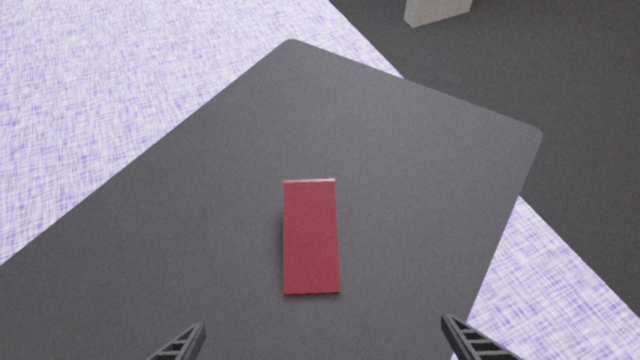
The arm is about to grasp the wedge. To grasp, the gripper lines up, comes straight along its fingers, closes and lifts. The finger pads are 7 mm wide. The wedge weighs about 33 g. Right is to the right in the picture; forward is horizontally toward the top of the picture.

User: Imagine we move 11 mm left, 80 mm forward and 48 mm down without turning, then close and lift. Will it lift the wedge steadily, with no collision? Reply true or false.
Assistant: true

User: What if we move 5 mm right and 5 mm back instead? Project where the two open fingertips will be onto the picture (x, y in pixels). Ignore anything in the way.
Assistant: [214, 341] and [453, 332]

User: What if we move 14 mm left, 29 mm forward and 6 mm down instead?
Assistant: [193, 272] and [399, 265]
